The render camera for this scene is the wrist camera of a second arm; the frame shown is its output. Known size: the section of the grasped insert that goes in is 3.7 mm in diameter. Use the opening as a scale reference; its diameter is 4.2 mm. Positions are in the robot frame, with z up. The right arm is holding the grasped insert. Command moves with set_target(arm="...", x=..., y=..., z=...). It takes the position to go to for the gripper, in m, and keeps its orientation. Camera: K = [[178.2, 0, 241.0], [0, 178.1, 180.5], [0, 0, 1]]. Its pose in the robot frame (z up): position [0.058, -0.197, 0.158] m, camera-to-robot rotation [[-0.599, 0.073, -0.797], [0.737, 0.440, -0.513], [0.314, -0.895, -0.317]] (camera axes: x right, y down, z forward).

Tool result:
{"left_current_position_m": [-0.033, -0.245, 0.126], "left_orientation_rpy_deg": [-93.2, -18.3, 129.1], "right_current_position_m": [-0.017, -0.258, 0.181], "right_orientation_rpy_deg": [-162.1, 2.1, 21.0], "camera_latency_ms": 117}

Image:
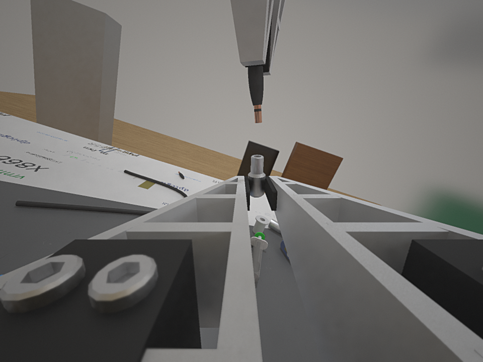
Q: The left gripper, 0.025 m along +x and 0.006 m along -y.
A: set_target(arm="left", x=-0.008, y=-0.251, z=0.126)
